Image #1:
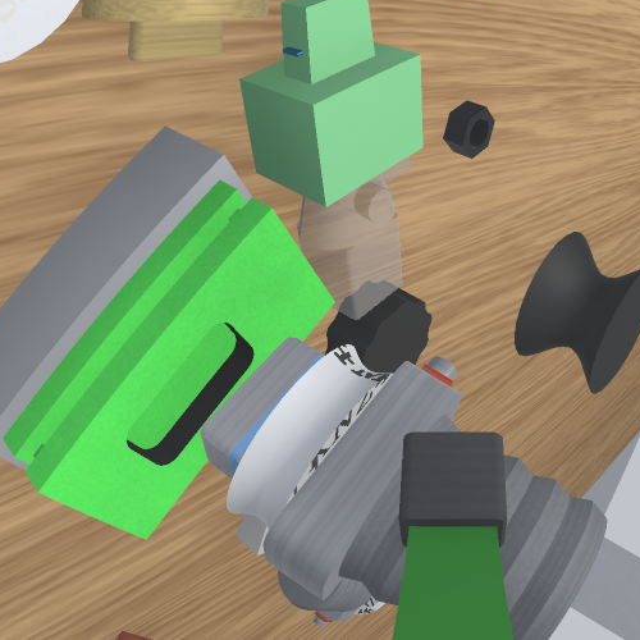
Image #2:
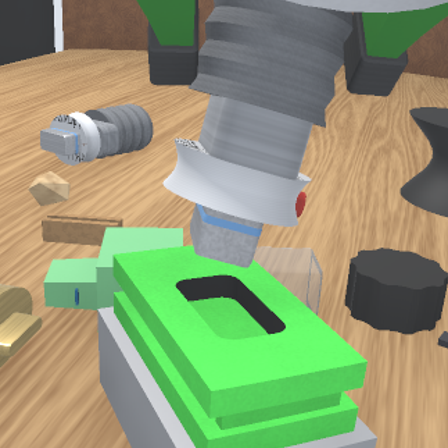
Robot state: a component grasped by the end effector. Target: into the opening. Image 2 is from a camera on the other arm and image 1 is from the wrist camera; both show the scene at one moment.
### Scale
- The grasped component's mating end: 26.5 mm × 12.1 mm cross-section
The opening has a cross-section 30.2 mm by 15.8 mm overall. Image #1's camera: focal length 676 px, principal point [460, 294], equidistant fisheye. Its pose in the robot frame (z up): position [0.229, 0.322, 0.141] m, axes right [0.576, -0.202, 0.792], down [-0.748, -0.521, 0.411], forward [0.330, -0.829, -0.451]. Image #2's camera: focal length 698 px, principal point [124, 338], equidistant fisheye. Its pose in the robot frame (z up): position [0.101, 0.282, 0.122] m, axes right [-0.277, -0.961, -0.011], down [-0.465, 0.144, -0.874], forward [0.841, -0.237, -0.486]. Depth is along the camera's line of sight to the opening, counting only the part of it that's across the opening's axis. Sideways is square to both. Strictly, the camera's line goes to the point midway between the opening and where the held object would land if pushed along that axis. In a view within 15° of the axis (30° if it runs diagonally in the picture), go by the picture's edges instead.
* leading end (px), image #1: [248, 396]
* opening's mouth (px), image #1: [192, 396]
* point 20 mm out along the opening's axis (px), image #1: [258, 453]
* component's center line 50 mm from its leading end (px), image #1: [485, 551]
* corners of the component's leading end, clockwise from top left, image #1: [290, 333], [290, 368], [207, 458], [199, 429]
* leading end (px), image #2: [217, 247]
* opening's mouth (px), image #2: [228, 304]
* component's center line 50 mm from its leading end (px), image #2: [278, 26]
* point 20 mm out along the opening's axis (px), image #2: [232, 217]
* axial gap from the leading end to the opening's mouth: 11 mm
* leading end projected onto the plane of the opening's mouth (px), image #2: [215, 291]
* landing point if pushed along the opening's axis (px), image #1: [214, 368]

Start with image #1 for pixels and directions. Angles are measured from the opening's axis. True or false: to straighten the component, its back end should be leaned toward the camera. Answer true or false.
true

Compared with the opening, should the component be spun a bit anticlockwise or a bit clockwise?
anticlockwise

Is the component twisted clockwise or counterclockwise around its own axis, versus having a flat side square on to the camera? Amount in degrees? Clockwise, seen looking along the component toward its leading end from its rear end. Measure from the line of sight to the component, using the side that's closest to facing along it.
clockwise, 22°
